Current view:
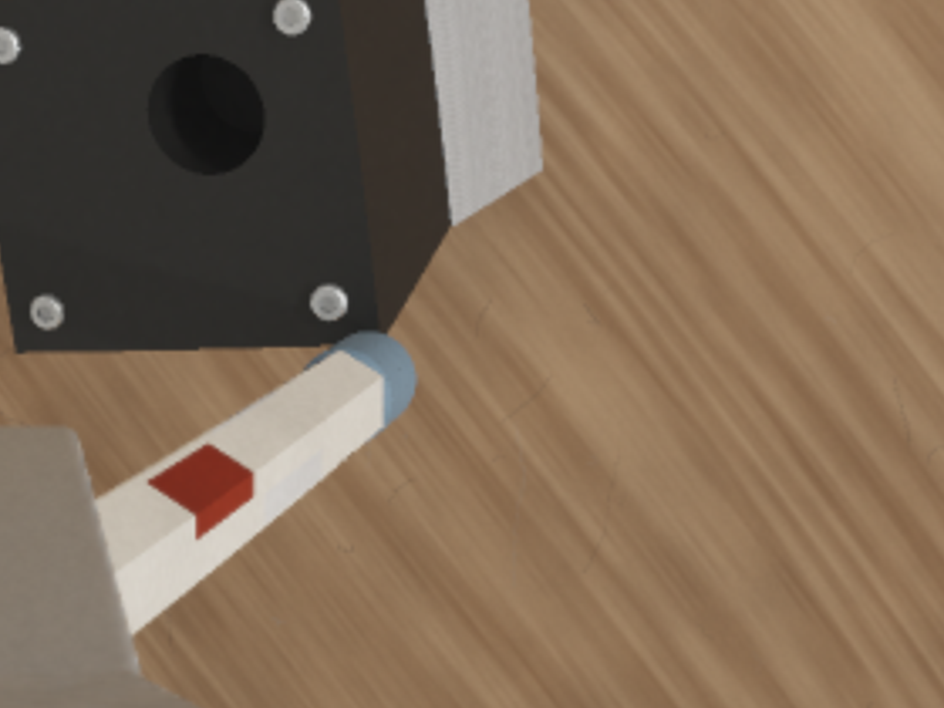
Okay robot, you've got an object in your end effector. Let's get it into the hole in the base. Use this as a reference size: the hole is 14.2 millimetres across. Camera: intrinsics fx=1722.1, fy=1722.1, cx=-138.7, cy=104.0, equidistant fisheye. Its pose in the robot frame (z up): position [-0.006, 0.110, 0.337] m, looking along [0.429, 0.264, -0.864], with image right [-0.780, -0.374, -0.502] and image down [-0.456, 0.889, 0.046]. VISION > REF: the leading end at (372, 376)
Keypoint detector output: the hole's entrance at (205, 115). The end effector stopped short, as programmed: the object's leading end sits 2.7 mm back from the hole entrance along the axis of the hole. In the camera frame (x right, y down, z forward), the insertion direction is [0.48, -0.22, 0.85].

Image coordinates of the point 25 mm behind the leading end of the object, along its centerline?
(310, 422)

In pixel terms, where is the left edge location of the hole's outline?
(147, 107)

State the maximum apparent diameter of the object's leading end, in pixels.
76 px

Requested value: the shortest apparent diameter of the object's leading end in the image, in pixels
73 px

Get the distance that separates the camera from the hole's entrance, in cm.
19.8 cm

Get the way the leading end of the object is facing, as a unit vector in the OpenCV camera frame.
[0.52, -0.04, 0.85]

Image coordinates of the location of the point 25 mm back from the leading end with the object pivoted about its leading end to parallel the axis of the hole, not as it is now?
(318, 466)

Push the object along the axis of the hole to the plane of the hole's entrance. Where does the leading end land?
(377, 368)

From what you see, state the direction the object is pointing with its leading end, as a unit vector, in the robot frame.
[-0.02, 0.00, -1.00]

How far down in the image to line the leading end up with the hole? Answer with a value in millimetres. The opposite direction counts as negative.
-27.2

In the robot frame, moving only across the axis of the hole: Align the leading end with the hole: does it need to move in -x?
no

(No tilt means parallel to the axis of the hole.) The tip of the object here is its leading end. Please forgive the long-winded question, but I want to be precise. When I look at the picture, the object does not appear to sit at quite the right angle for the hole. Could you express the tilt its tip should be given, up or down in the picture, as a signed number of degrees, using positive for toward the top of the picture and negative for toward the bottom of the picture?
+10.1°

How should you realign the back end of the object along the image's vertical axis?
Tilt it down

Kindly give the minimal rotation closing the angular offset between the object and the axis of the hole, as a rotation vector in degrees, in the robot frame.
[-8, -7, 0]

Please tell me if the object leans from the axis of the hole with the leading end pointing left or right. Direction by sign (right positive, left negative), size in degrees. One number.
+3.3

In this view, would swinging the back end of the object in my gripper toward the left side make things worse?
Yes
